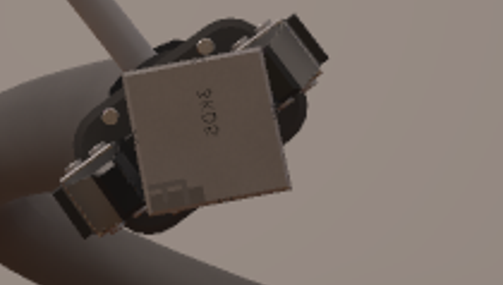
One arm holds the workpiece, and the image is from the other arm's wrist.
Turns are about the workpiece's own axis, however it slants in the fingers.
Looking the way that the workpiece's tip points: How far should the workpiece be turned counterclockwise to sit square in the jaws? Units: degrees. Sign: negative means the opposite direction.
-25

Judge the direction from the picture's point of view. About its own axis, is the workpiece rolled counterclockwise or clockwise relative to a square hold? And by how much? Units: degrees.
Clockwise, 25°

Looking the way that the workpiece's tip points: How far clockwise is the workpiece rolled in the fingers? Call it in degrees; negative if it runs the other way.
-25

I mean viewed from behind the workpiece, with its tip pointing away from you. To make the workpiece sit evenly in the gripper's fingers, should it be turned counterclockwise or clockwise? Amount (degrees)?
Clockwise, 25°
